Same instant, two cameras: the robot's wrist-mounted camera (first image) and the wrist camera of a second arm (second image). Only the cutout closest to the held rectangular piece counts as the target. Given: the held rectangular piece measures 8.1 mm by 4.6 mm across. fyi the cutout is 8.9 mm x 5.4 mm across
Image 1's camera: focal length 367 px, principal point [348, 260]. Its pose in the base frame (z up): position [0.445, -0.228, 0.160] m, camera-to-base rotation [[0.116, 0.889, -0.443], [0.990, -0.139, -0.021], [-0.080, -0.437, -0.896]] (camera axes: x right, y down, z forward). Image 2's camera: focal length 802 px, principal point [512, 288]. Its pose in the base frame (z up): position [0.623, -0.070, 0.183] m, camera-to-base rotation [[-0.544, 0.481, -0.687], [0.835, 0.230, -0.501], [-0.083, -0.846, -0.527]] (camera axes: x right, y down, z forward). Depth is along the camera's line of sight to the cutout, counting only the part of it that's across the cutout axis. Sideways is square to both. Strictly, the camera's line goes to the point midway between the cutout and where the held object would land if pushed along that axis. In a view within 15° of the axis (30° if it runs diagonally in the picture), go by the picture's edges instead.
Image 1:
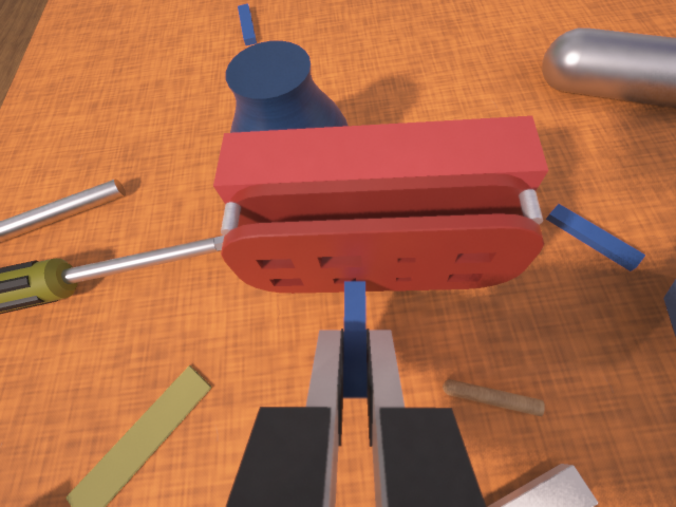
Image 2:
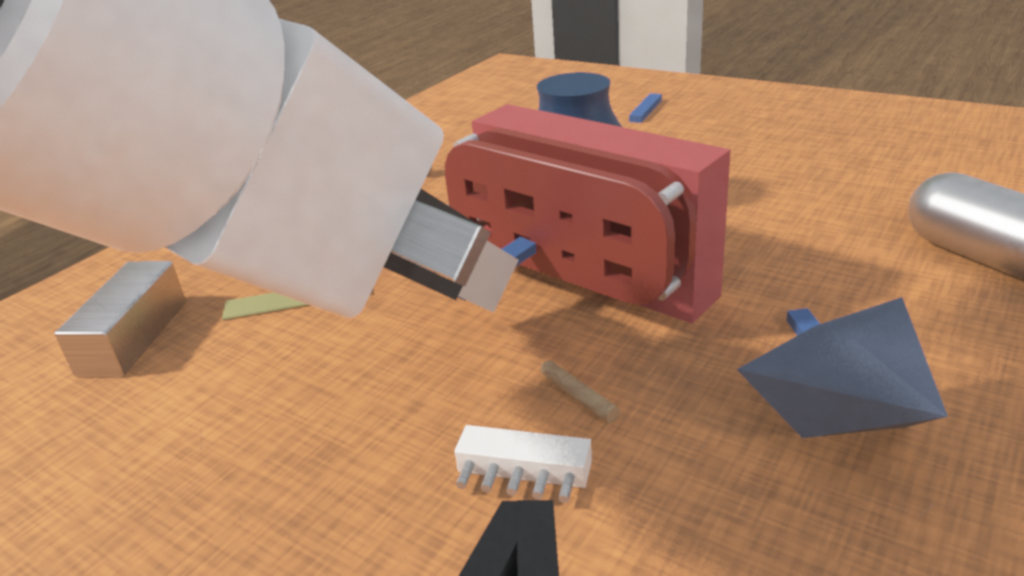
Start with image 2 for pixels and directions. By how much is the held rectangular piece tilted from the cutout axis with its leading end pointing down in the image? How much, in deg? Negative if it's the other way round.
0
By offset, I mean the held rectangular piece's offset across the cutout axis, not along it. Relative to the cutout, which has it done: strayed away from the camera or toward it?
toward
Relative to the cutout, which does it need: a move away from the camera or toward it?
away
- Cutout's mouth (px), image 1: [344, 281]
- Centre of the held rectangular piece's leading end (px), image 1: [354, 283]
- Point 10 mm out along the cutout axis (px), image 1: [344, 305]
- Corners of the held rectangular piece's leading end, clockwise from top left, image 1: [344, 281], [365, 281], [365, 286], [344, 286]
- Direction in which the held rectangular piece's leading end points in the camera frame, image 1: [0.01, -0.90, 0.44]
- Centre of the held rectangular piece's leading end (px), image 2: [528, 244]
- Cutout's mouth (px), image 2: [522, 240]
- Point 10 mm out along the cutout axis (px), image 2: [506, 251]
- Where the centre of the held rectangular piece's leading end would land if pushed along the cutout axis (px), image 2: [530, 243]
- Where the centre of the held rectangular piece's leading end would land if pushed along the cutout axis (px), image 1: [354, 280]
